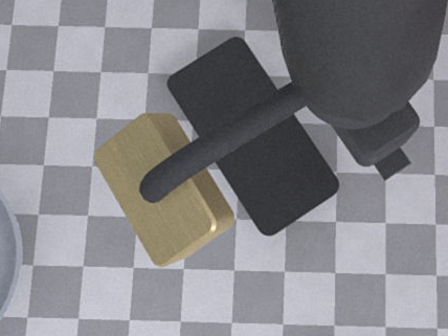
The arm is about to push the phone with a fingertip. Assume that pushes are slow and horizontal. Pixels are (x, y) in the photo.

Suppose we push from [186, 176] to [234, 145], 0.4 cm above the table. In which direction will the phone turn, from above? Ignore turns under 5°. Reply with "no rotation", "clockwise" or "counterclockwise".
no rotation

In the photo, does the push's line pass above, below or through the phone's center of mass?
Through it
